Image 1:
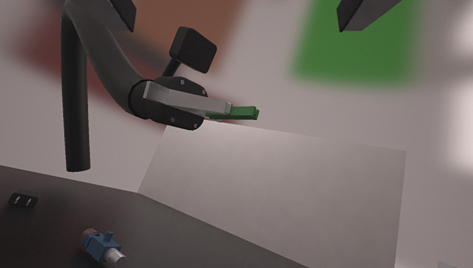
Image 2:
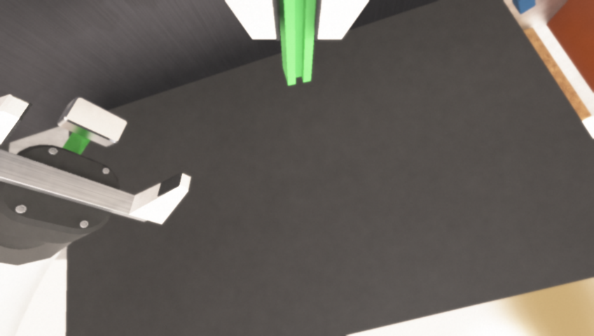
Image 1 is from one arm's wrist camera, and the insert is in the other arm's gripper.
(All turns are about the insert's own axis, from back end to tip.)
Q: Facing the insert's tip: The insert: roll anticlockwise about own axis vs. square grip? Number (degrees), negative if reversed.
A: -14
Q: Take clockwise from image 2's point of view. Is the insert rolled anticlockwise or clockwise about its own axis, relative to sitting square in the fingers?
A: anticlockwise
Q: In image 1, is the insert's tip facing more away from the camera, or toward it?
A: toward
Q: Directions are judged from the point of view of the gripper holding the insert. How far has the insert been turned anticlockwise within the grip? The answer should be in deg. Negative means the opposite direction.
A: 14
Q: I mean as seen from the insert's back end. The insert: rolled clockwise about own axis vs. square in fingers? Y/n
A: no
